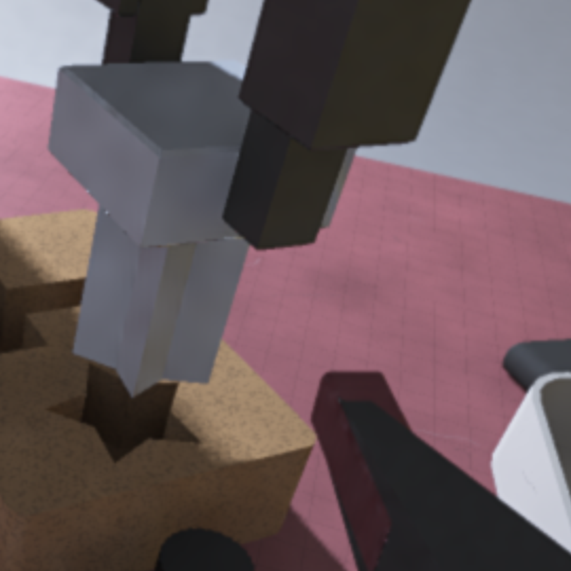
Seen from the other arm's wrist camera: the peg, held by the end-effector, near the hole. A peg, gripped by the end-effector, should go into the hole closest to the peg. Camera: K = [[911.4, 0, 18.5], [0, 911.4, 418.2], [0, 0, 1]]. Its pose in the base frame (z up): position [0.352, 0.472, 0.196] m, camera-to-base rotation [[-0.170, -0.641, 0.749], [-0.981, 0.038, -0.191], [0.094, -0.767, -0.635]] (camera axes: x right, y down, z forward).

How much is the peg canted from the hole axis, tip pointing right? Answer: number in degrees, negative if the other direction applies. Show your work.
Tip at (142, 356)
50 mm back along its center line: (182, 187)
If it were straight, that would be at (180, 187)
The difference has a component of 2.3 px right
At about 4.21 px/mm, that's 2.3 / 4.21 = 0.5 mm
Its tail end leans asin(0.5 / 50) = 1° that way, so its tip points left
=> -1
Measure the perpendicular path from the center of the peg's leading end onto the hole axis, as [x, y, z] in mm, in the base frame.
[-2.1, 2.4, 0.0]
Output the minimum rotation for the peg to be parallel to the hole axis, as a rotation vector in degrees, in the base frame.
[-1, 0, 0]
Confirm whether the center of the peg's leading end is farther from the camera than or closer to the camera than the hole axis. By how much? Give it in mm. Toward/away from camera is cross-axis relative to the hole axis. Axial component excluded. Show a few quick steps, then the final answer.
Tip at (142, 356), hole at (126, 410)
Gap along the axis ≈ 17.3 mm
Pushed straight in, it lands at (132, 405)
Its miss has a component of 6.2 px farther from the camera
Scale that way ≈ 2.14 px/mm
Offset = 6.2 / 2.14 = 2.9 mm
=> farther, 2.9 mm
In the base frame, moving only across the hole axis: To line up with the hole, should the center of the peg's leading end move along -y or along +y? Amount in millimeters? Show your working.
Move right ≈ -1.4 mm, along [-0.39, -0.92, 0.00]
Move farther from the camera ≈ -2.9 mm, along [0.92, -0.39, 0.00]
y: -1.4 × -0.92 + -2.9 × -0.39 = 2.4 mm
=> +y, 2.4 mm
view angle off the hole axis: 52 degrees
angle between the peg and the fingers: 0 degrees
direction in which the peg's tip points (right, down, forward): [-0.11, 0.77, 0.63]
